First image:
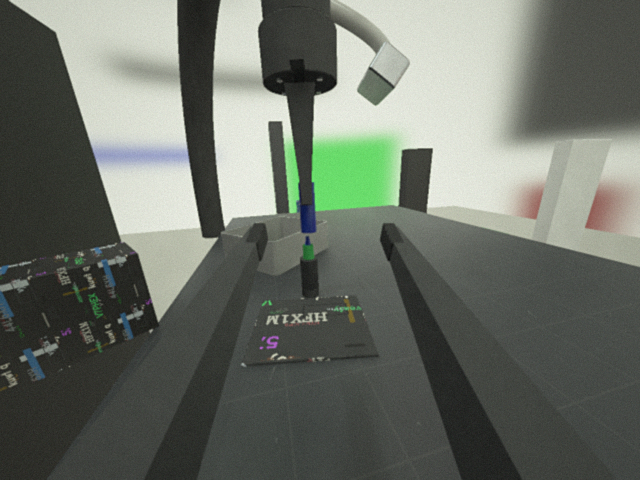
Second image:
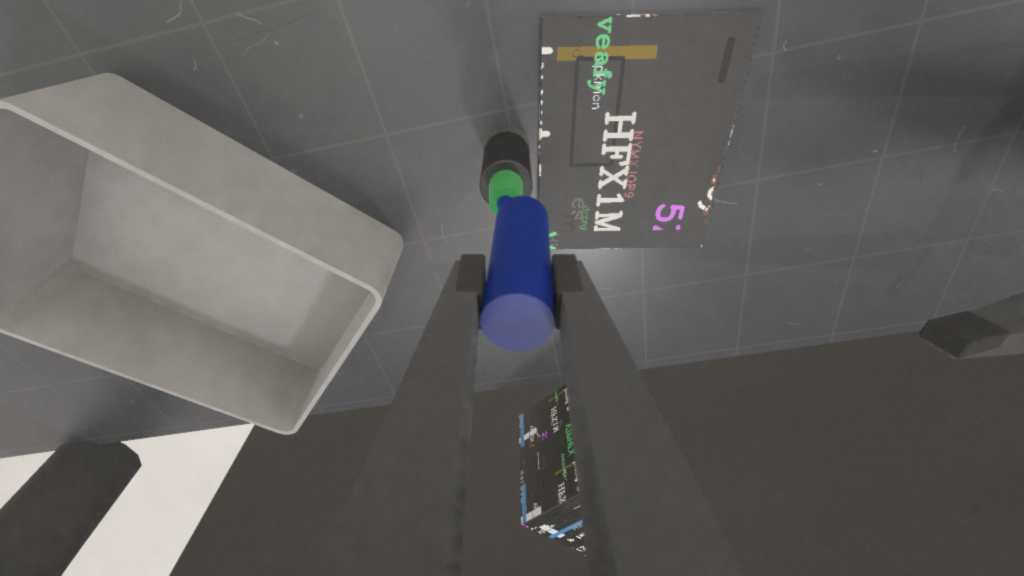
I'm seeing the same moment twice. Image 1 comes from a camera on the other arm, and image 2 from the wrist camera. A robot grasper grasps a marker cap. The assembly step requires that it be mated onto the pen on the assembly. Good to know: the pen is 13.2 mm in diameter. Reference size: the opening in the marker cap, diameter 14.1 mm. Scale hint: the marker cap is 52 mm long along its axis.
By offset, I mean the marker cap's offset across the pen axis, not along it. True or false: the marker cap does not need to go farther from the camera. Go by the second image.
False
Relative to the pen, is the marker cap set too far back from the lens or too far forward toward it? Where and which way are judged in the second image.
Too far forward toward the lens, 2 mm.
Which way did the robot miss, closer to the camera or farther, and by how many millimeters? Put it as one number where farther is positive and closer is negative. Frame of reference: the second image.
-2 mm
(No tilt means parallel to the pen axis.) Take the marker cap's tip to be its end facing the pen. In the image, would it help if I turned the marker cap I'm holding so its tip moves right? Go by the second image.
No
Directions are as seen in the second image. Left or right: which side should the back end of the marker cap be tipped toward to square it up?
Right
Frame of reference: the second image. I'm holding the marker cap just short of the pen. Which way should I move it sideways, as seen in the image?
Left.
